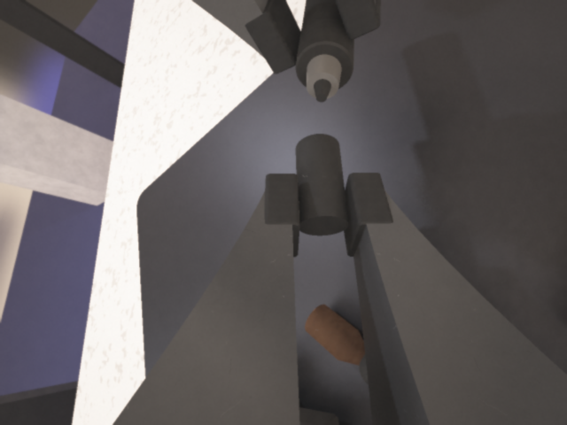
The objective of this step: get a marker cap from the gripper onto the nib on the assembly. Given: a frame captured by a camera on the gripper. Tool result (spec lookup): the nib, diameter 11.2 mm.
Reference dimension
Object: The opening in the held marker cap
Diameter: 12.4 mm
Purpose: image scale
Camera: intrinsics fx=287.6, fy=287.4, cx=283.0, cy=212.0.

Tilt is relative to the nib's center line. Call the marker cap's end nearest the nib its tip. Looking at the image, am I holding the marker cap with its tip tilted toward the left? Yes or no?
Yes
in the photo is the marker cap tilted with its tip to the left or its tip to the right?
left
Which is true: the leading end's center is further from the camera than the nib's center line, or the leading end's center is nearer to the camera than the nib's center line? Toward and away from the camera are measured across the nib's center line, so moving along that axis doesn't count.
Further
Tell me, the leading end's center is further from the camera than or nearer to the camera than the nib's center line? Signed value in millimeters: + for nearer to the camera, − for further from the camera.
-16.5
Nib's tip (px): [321, 97]
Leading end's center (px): [317, 148]
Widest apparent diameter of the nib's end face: 11 px
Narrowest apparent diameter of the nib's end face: 9 px
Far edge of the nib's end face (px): [321, 102]
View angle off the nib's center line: 42 degrees
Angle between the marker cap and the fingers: 11 degrees
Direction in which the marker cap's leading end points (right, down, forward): [-0.01, -0.90, 0.44]
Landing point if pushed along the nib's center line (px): [318, 134]
